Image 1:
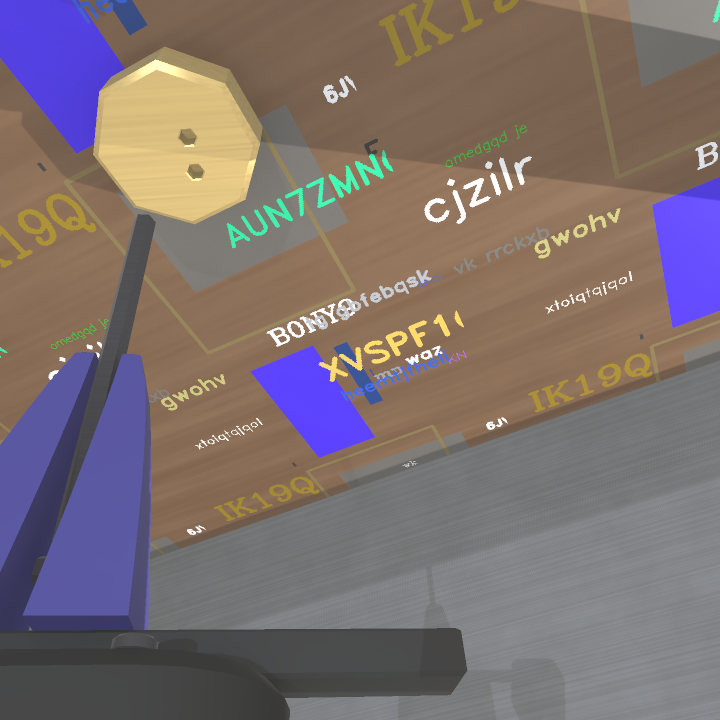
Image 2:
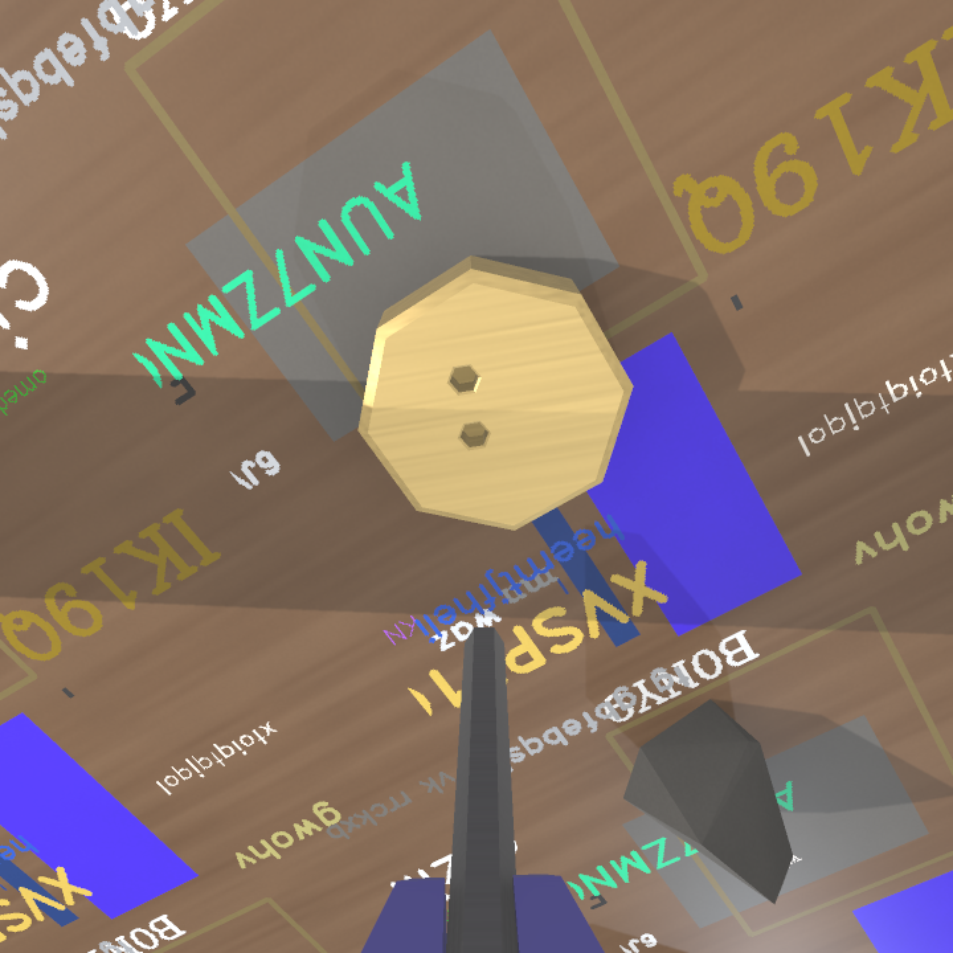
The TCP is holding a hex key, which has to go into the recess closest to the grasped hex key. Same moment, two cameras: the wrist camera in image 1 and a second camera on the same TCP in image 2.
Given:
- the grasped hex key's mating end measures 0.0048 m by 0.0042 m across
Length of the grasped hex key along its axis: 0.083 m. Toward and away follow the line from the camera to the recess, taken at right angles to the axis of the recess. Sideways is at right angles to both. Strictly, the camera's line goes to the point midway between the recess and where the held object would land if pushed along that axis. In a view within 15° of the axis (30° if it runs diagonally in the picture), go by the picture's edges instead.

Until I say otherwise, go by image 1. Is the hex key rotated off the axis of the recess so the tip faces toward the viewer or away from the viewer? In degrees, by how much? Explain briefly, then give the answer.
If it were straight, the hex key would be seen about 31° from end-on
It's seen about 40° from end-on
Its back end leans 40 - 31 = 9° away from the viewer, so its tip points toward the viewer
=> 9° toward
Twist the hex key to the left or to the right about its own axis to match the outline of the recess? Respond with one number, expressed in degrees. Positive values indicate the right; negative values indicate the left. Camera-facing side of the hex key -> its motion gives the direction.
-8
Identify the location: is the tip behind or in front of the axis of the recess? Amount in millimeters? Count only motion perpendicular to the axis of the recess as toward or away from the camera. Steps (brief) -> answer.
Image 1: tip at [145, 221], recess at [187, 137]
Image 2: tip at [484, 642], recess at [474, 435]
Let g be the gap along the axis, d the offset away from image 1's camera, and s the offset to the right in image 1
s ≈ -1.9 mm
In image 1 it looks 20.8 mm out along the axis: 0.39 g + 0.92 d + 0.01 s = 20.8
In image 2 it looks 24.9 mm out along the axis: 0.36 g - 0.85 d - 0.39 s = 24.9
Solving: g = 60.2 mm, d = -2.9 mm
=> 2.9 mm in front
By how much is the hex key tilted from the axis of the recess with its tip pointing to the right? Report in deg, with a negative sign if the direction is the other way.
-5
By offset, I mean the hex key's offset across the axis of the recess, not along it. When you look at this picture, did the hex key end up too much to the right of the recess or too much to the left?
left
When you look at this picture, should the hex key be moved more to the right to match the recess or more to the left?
right
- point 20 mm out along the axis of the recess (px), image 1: [177, 164]
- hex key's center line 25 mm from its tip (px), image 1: [126, 299]
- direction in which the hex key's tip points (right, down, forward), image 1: [-0.06, -0.78, 0.63]
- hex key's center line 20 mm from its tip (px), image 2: [484, 730]
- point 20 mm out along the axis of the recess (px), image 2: [475, 480]
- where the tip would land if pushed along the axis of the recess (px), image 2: [477, 452]
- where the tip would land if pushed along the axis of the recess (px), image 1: [184, 126]
